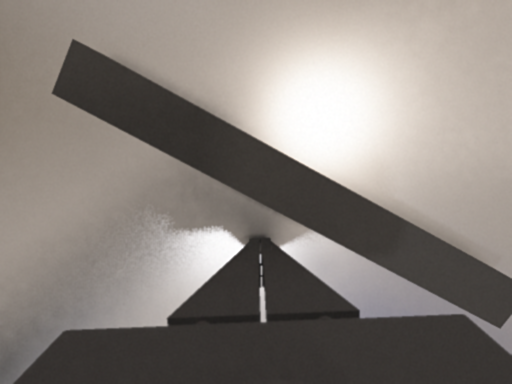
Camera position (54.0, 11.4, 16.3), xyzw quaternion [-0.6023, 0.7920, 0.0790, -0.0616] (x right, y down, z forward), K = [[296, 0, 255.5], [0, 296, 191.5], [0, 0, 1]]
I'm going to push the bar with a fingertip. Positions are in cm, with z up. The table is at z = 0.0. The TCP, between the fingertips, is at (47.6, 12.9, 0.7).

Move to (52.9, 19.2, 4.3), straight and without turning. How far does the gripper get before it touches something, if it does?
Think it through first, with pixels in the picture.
Path of the gripper's tip: (260, 250) to (82, 208)
Height above the table: 0.7 cm to 4.3 cm
Nothing is in the way.
Answer: All the way

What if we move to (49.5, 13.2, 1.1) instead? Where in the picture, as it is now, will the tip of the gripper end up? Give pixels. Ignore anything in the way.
(246, 222)

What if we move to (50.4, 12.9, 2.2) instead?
(245, 210)

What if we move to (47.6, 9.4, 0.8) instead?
(320, 234)

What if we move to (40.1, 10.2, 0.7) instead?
(336, 351)
